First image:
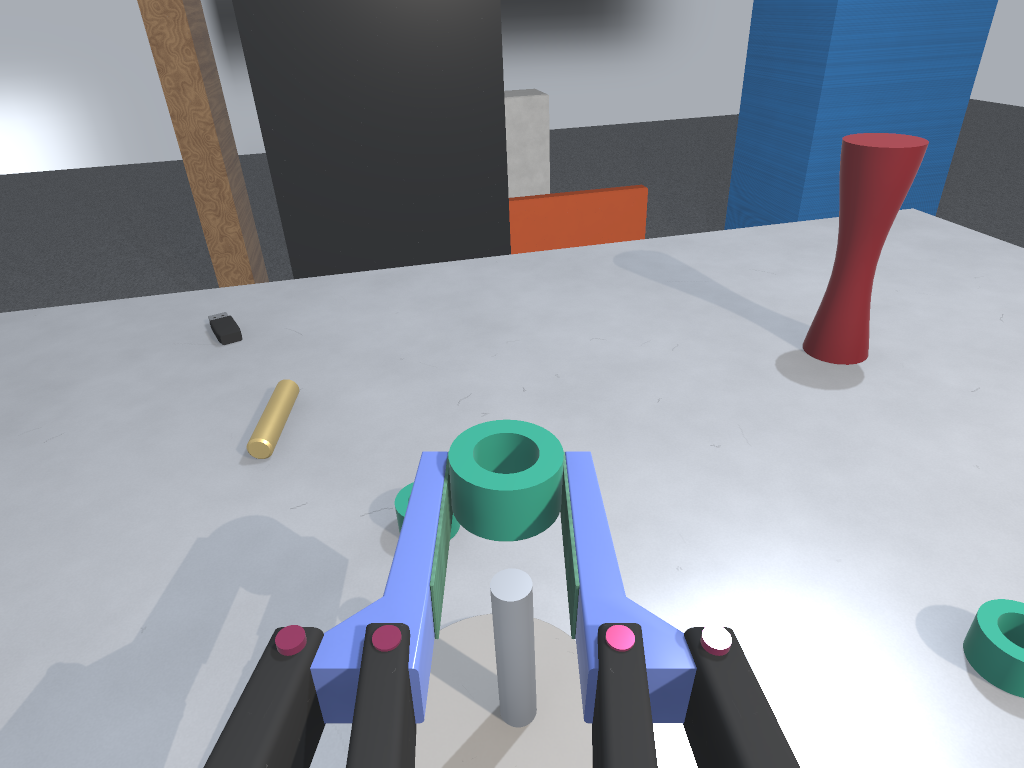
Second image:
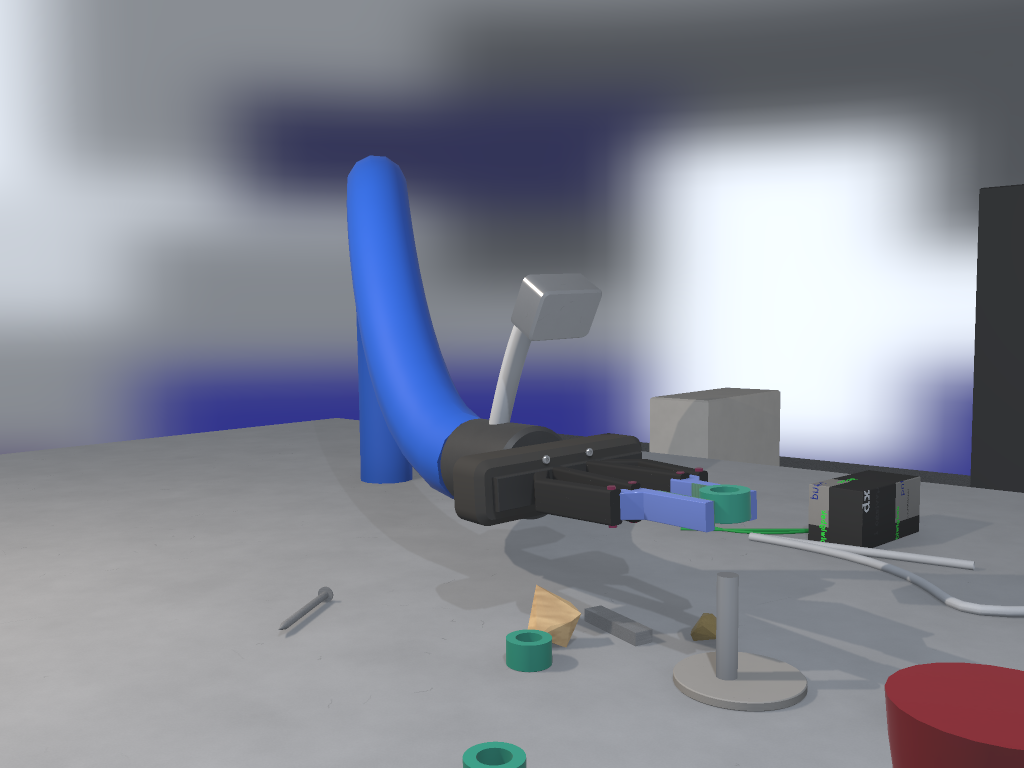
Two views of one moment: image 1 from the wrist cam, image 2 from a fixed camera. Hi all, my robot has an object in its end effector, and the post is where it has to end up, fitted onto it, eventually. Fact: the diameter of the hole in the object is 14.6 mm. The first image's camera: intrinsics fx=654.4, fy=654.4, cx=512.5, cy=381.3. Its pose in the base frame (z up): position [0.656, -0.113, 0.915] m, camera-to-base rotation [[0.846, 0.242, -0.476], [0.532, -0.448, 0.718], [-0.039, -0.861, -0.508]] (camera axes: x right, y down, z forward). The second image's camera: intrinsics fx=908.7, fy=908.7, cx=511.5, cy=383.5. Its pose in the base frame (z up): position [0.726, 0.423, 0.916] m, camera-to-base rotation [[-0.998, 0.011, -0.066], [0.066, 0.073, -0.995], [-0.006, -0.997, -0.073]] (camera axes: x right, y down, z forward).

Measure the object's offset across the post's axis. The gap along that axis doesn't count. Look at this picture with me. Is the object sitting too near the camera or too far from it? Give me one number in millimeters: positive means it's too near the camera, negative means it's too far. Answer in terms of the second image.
-1 mm

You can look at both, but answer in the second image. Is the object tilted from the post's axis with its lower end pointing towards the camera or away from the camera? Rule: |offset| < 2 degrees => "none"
none

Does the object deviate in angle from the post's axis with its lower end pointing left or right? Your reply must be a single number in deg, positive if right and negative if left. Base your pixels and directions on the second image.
2

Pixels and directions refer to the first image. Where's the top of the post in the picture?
x=511, y=584

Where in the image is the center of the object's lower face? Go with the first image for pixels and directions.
x=506, y=502

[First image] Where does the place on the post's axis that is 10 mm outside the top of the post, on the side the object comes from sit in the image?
x=509, y=555

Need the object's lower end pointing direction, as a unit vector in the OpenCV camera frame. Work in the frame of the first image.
[0.00, 0.85, 0.52]

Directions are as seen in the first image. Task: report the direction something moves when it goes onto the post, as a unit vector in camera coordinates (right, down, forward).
[0.04, 0.86, 0.51]

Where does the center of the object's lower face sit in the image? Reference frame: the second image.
x=725, y=518

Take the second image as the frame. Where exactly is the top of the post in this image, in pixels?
x=727, y=574

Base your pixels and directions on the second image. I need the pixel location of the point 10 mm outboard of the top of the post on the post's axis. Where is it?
x=728, y=555

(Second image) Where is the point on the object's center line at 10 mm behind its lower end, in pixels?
x=724, y=498

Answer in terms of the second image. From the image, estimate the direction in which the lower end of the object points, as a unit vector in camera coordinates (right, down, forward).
[0.05, 1.00, 0.08]

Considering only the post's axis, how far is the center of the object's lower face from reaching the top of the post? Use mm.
29 mm

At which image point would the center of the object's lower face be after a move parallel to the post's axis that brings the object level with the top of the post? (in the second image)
x=724, y=574

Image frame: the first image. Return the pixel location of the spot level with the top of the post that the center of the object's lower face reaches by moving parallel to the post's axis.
x=511, y=589

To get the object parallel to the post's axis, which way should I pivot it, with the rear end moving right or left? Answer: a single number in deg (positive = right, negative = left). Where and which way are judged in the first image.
-2
